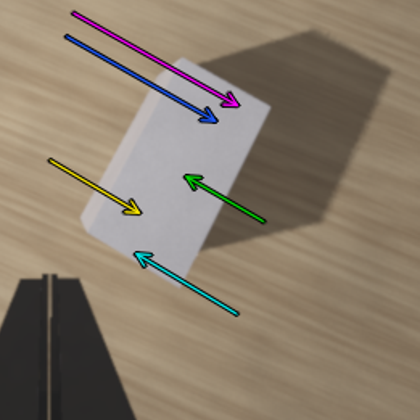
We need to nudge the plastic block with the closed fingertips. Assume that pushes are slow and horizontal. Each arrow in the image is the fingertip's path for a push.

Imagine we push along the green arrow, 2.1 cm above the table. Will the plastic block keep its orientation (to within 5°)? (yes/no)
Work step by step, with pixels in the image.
The push goes from (263, 221) to (186, 176).
In the image, it goes mostly left.
The center of mass is at (167, 166).
The push's line passes through the center of mass.
Pushing left, through the center of mass, slides it with almost no turn.
Answer: yes
